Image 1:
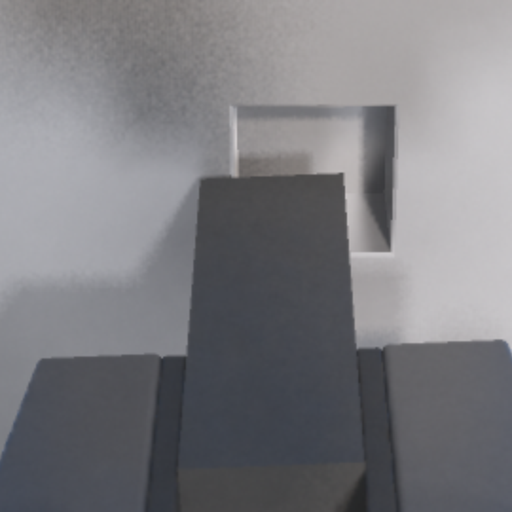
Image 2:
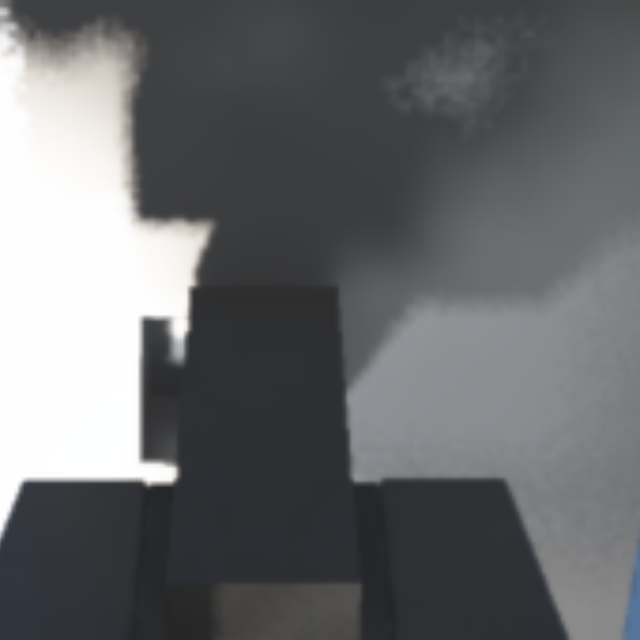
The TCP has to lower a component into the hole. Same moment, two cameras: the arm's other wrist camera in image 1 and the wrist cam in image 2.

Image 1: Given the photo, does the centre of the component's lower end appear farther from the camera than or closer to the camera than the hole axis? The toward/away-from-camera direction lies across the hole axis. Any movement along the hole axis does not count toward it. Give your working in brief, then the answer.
Image 1: tip at [275, 240], hole at [314, 182]
Image 2: tip at [263, 353], hole at [221, 394]
Let g be the gap along the axis, d the offset away from image 1's camera, and s the offset to the right in image 1
s ≈ -3.4 mm
In image 1 it looks 4.8 mm out along the axis: 0.42 g + 0.91 d + 0.02 s = 4.8
In image 2 it looks -3.5 mm out along the axis: 0.45 g - 0.89 d + 0.02 s = -3.5
Solving: g = 1.5 mm, d = 4.6 mm
=> farther
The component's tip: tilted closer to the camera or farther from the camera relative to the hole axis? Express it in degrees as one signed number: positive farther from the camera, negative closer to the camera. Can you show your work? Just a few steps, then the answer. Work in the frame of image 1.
If it were straight, the component would be seen about 26° from end-on
It's seen about 26° from end-on
Its tail end leans 26 - 26 = 0°
=> 0
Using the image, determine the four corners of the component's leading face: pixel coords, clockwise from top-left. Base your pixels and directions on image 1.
[200, 178], [343, 172], [347, 300], [209, 305]
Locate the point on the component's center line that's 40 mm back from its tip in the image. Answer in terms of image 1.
[275, 498]
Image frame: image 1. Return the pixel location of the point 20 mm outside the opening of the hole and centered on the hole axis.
[318, 291]
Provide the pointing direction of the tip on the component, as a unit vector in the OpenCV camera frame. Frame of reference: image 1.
[0.00, -0.54, 0.84]
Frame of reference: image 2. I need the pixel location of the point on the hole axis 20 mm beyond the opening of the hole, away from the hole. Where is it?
[217, 513]
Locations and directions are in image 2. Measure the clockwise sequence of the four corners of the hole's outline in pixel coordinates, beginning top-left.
[142, 318], [306, 324], [297, 467], [141, 461]
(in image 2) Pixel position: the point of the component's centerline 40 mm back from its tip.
[263, 618]
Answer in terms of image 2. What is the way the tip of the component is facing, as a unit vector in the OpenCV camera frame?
[0.00, -0.54, 0.84]
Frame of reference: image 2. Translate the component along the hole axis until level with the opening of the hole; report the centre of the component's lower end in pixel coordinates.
[263, 345]
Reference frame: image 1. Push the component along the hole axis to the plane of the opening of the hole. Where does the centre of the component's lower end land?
[275, 232]
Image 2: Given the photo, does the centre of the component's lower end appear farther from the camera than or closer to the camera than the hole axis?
closer
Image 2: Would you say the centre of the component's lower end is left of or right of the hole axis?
right
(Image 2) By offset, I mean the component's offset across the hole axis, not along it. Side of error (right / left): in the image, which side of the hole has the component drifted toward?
Right
